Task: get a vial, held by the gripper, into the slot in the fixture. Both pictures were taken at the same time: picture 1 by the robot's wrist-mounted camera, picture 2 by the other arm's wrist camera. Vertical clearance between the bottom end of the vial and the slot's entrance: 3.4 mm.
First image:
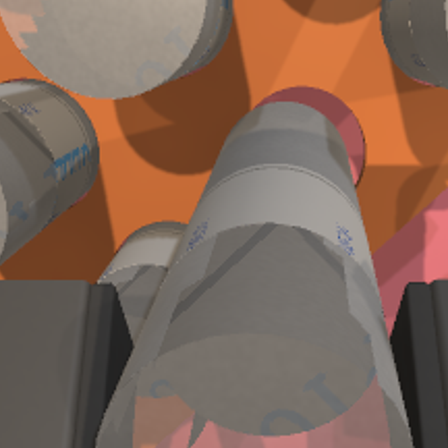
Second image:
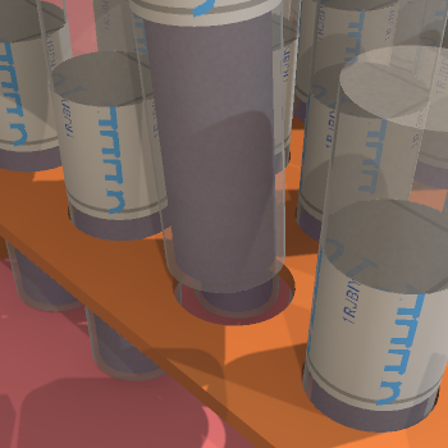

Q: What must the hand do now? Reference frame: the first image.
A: Tilt the vial's back end 2 degrees to the right and 4 degrees toward the top of the picture, pivoting on its tip. Move the vial 3.1 mm to the right and 1.6 mm toward the top of the picture. Then guide it straight in.
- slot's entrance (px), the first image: [300, 156]
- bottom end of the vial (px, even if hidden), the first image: [284, 168]
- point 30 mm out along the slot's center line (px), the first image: [307, 185]
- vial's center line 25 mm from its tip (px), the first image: [280, 206]
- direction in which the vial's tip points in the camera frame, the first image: [0.03, -0.49, 0.87]
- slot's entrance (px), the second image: [233, 284]
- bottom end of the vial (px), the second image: [226, 260]
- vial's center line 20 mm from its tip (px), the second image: [219, 166]
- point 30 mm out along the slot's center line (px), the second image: [237, 144]
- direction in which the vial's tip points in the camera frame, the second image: [0.04, 0.71, 0.70]
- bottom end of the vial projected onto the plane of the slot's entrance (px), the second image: [226, 274]
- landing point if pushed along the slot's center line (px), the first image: [284, 165]
